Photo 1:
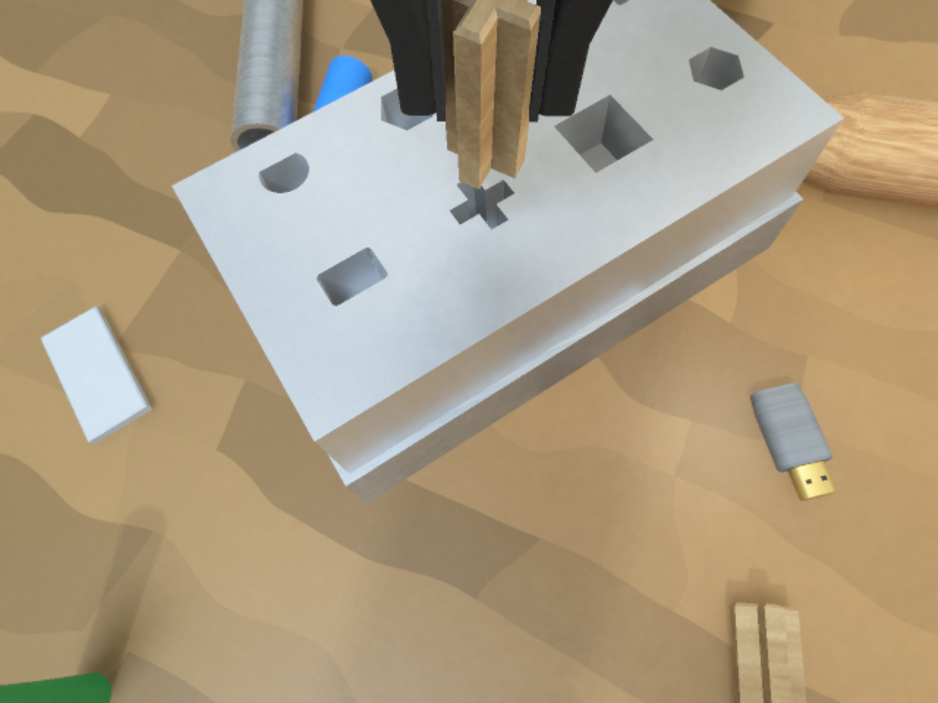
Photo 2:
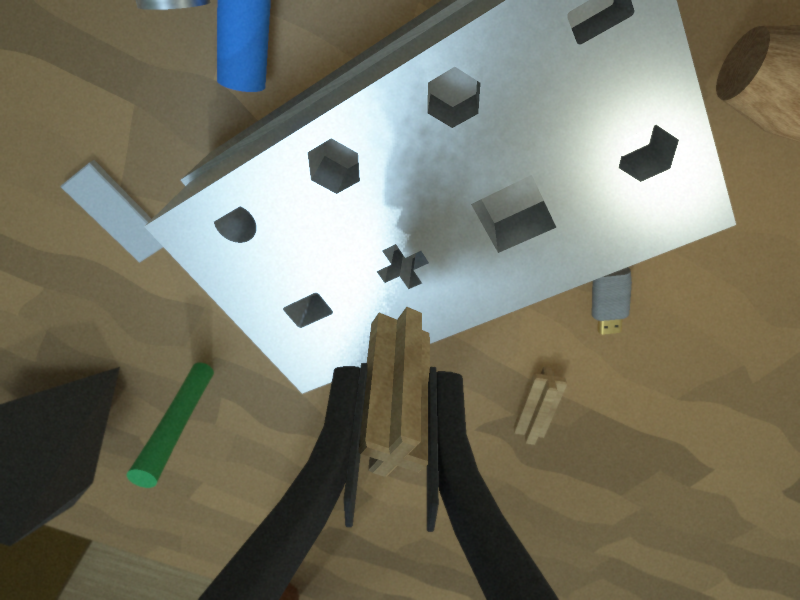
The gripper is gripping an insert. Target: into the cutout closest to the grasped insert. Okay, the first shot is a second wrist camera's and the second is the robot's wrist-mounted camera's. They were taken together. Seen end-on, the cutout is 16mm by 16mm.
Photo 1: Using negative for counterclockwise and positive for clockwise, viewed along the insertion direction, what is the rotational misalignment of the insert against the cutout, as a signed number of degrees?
-31°

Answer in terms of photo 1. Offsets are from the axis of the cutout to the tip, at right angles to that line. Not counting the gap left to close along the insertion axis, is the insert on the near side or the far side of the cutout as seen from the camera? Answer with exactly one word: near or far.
near

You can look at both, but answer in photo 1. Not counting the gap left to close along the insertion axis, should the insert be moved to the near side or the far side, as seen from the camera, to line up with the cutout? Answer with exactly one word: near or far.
far

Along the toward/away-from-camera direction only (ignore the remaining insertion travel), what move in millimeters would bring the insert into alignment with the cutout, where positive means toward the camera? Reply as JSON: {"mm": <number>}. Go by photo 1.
{"mm": -4.8}

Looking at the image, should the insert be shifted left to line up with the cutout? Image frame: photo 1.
Yes

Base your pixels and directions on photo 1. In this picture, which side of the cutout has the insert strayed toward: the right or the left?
It has strayed toward the right.

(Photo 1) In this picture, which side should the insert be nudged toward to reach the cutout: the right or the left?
It should be nudged toward the left.

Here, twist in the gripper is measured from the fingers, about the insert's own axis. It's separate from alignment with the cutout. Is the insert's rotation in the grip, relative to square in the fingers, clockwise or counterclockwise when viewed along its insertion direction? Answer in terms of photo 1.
Clockwise

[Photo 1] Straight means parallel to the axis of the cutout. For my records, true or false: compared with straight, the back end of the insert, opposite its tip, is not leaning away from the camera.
True

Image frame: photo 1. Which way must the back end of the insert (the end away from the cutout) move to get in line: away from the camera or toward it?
Away from the camera

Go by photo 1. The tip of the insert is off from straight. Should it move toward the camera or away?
toward

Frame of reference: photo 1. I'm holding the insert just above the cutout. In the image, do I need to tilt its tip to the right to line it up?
Yes
